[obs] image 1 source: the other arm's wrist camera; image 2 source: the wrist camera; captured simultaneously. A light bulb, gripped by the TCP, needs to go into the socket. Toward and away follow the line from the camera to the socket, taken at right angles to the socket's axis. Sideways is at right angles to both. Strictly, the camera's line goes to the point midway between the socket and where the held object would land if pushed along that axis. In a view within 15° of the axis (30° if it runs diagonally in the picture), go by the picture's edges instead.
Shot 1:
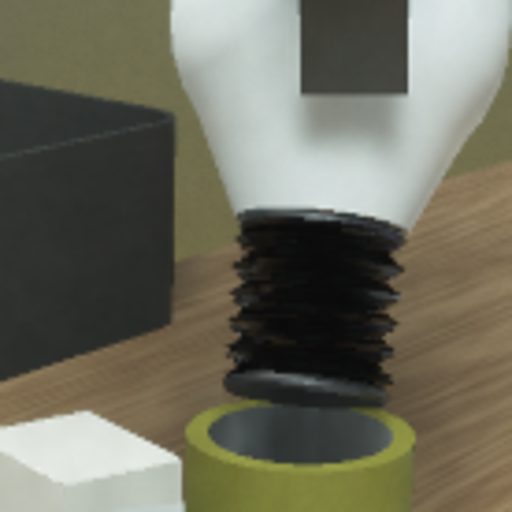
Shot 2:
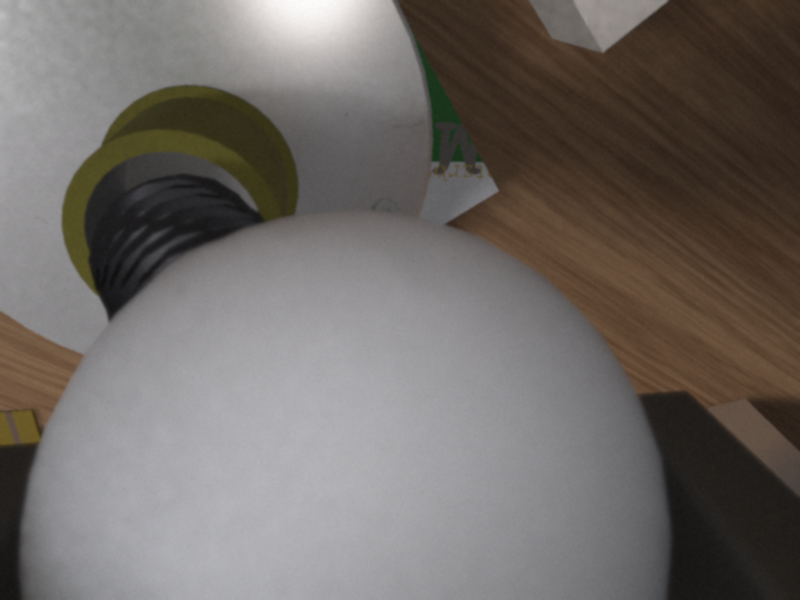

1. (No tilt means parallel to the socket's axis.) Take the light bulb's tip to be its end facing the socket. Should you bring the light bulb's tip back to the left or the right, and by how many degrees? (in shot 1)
The right, 3.6°
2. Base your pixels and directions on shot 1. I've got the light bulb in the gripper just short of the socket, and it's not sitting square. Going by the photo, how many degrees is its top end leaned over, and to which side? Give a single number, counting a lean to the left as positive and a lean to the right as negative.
-3.6°
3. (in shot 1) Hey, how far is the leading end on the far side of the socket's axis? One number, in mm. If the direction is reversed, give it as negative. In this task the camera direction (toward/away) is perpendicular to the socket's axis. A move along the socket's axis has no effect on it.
+1.0
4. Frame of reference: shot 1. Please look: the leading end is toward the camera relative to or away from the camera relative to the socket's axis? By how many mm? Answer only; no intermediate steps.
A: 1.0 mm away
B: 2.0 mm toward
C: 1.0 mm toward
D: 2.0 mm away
A
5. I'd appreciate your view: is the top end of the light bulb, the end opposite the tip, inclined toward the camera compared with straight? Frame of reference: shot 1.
No
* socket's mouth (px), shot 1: [300, 433]
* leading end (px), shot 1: [306, 398]
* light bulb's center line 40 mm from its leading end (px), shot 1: [331, 133]
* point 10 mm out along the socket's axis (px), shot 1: [303, 368]
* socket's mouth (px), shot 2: [176, 237]
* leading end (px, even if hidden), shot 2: [177, 252]
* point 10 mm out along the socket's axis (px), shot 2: [164, 262]
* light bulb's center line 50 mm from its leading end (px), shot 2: [321, 453]
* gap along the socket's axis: 5.1 mm
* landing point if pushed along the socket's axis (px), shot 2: [183, 240]
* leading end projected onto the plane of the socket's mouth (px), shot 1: [304, 431]
